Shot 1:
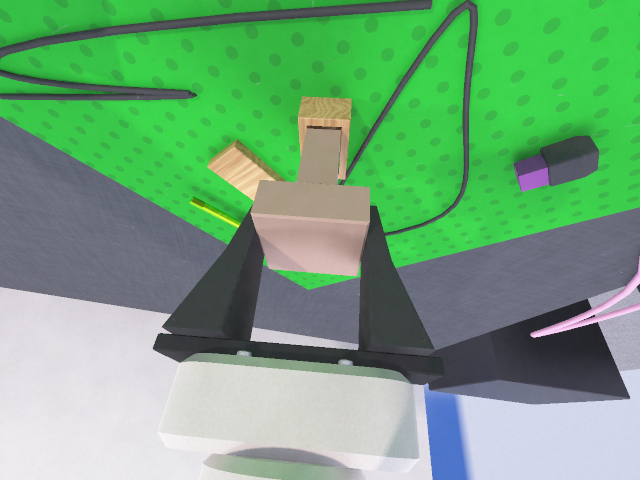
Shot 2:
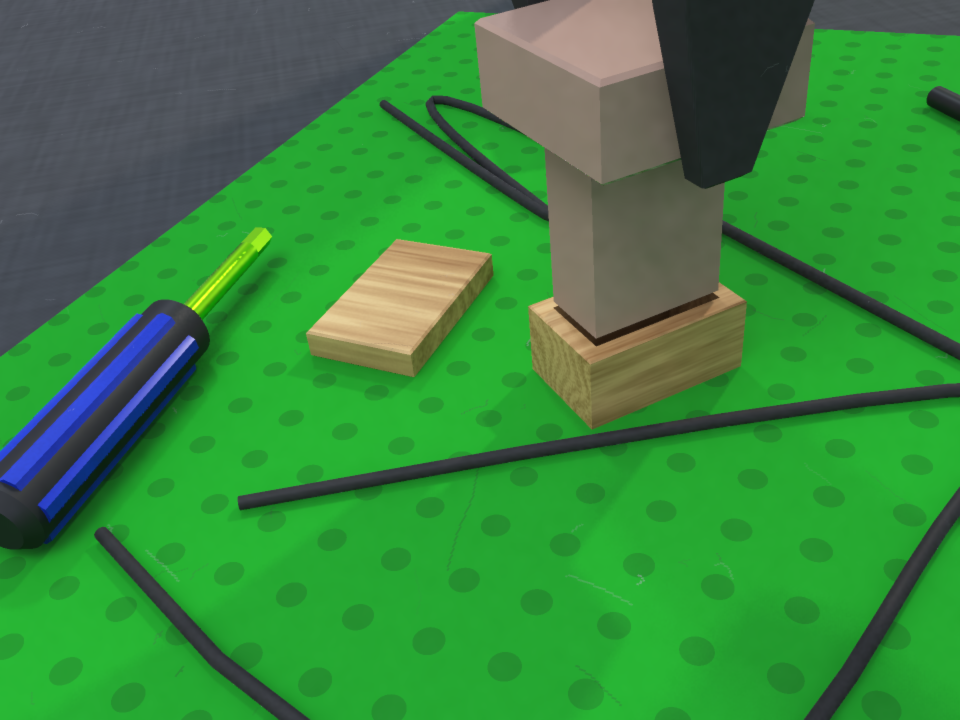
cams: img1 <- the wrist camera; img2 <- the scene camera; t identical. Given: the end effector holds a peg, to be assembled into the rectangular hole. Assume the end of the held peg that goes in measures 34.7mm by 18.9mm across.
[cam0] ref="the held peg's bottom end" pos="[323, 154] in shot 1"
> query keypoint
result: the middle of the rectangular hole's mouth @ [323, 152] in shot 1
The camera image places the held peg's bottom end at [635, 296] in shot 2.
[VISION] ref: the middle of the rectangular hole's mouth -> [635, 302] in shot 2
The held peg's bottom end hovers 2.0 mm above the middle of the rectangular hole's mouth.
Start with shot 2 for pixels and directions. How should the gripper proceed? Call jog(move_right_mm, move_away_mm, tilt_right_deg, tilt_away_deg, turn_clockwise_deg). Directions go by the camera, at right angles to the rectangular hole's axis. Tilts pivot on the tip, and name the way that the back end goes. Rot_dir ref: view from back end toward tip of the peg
jog(0.1, 0.1, 0, -1, 0)
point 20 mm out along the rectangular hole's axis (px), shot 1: [321, 176]
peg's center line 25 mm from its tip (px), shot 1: [319, 185]
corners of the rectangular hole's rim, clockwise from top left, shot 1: [306, 125], [341, 127], [338, 174], [308, 172]
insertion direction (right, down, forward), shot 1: [0.08, -0.84, 0.54]
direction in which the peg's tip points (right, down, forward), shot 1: [0.10, -0.84, 0.54]
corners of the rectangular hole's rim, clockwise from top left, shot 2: [552, 307], [671, 263], [719, 297], [596, 346]
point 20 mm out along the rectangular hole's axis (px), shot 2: [636, 230]
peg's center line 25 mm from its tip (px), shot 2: [635, 203]
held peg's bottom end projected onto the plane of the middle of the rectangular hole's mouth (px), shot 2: [635, 302]
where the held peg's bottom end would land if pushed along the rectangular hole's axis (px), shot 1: [323, 152]
